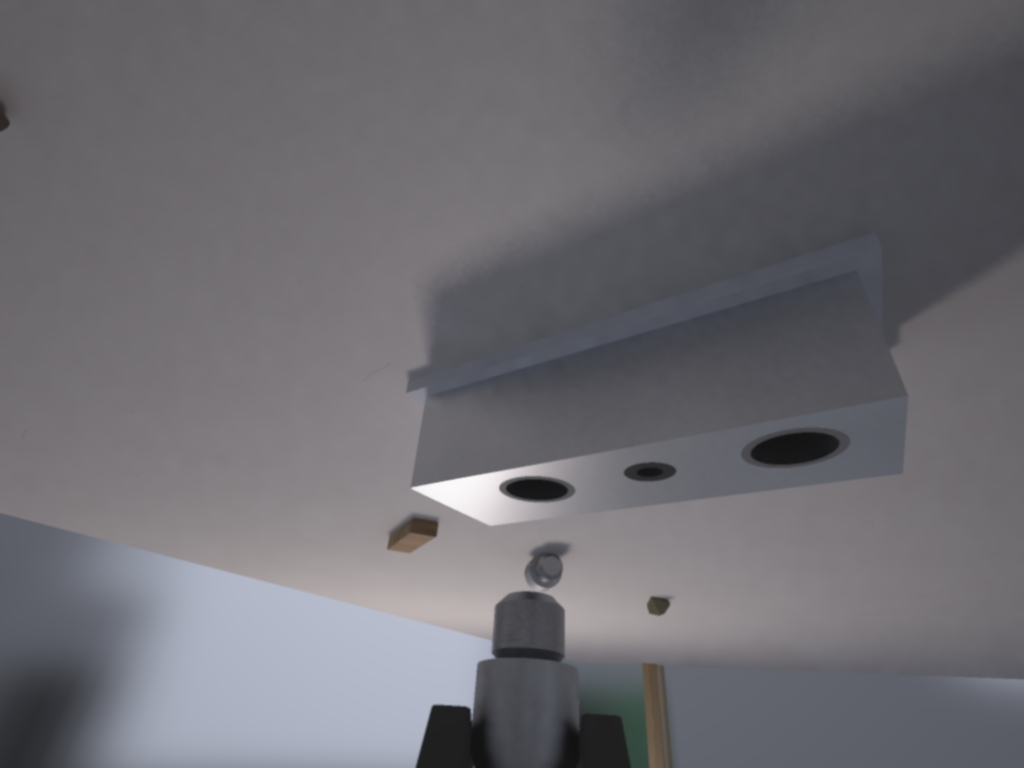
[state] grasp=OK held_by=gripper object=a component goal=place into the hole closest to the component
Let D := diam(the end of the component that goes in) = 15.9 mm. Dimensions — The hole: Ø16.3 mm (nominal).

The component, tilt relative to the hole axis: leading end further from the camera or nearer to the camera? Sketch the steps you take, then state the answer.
Leading end at (530, 598)
30 mm back along its center line: (524, 761)
If it were straight, that would be at (524, 760)
The difference has a component of 2.0 px nearer to the camera
At about 0.6 px/mm, that's 2.0 / 0.6 = 3.3 mm
Its back end leans asin(3.3 / 30) = 6° that way, so its leading end points further from the camera
Final answer: Further

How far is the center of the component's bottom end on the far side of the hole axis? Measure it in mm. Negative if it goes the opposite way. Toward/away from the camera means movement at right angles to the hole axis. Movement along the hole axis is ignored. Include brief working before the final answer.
Leading end at (530, 598), hole at (536, 490)
Gap along the axis ≈ 26.3 mm
Pushed straight in, it lands at (533, 487)
Its miss has a component of 2.0 px nearer to the camera
Scale that way ≈ 1.34 px/mm
Offset = 2.0 / 1.34 = 1.5 mm
Final answer: -1.5

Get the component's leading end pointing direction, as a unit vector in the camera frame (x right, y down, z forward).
[0.05, -0.79, 0.61]

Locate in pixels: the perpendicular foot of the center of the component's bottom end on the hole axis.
(533, 599)

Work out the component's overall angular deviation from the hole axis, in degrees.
6 deg
